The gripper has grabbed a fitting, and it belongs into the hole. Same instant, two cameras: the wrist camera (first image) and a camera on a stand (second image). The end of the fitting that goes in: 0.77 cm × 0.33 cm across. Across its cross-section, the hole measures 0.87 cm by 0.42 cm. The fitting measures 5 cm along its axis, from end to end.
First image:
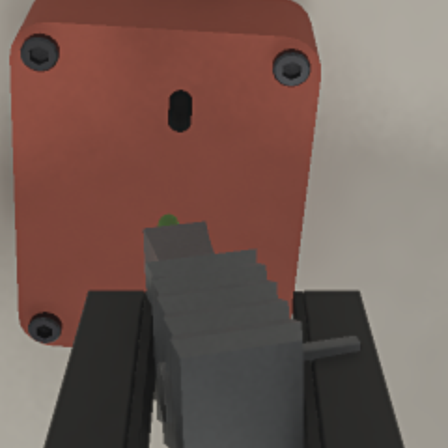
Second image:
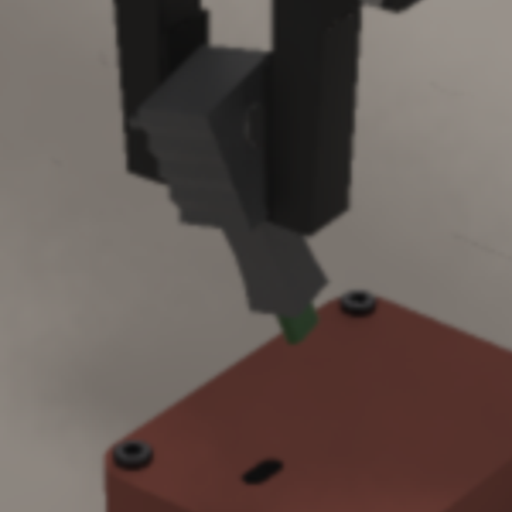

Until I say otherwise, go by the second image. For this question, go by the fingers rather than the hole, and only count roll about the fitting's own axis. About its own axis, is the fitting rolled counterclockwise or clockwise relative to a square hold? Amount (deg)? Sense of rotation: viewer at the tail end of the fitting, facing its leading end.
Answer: Counterclockwise, 1 degree

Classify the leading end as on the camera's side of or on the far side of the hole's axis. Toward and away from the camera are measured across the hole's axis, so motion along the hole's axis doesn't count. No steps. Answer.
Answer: Far side

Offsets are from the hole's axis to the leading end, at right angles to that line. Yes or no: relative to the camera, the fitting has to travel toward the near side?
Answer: Yes

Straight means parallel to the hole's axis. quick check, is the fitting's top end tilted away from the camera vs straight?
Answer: no

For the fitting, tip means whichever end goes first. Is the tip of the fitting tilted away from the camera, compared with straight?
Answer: Yes

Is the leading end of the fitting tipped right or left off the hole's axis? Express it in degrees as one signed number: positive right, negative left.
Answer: 18
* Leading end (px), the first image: [168, 235]
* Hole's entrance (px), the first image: [180, 111]
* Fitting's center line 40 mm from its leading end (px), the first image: [224, 373]
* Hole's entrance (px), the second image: [262, 471]
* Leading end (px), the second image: [303, 330]
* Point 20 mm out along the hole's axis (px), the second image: [261, 370]
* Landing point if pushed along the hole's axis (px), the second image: [303, 445]
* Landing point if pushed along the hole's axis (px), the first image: [175, 159]
